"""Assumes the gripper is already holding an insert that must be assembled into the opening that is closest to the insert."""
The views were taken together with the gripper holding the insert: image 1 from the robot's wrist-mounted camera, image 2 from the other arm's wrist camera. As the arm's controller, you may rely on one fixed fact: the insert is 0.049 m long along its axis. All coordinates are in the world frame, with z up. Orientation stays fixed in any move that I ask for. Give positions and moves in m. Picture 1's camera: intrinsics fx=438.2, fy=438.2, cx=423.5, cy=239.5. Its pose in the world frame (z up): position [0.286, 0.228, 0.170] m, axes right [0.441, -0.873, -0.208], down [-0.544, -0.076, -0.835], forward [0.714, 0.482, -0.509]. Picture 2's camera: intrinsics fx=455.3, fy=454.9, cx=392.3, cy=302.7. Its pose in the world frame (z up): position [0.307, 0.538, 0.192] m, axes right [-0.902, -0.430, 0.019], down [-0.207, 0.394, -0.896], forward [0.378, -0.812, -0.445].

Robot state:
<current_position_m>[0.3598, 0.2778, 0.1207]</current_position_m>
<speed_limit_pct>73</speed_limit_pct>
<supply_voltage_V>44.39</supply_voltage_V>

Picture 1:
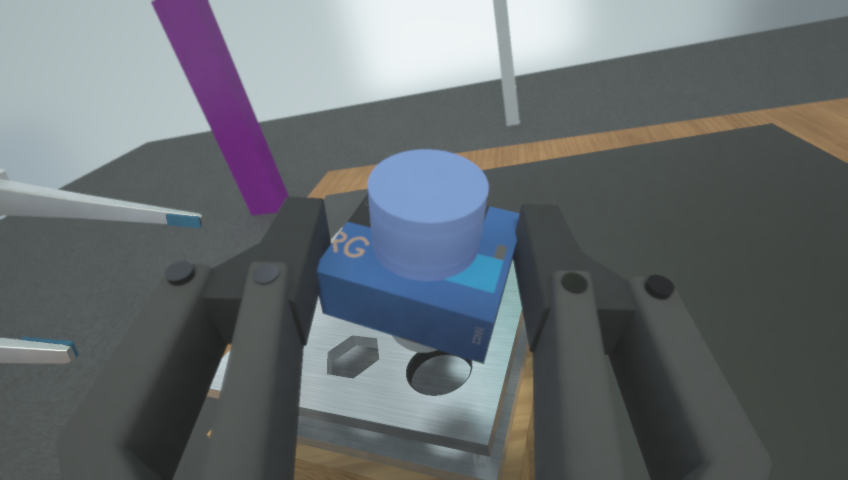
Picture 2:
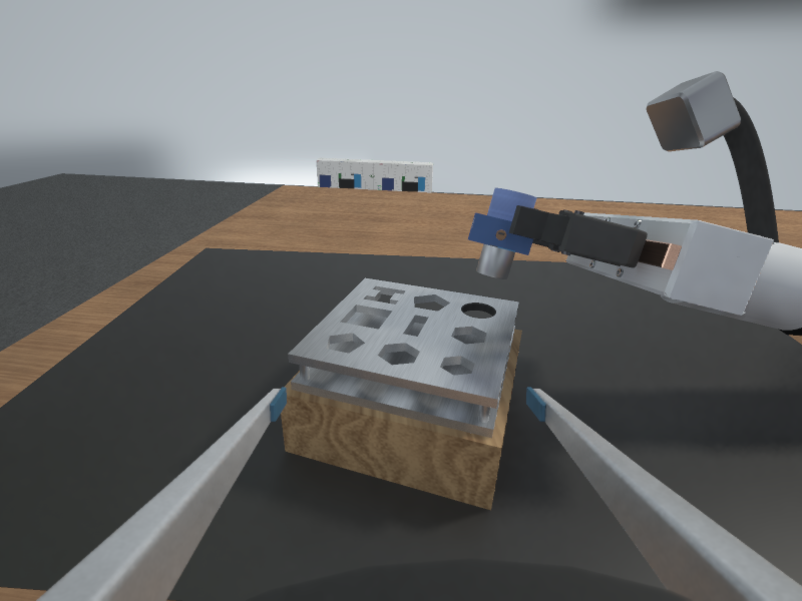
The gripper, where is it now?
[0.3598, 0.2778, 0.1207]
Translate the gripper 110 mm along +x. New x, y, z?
[0.4698, 0.2778, 0.1207]
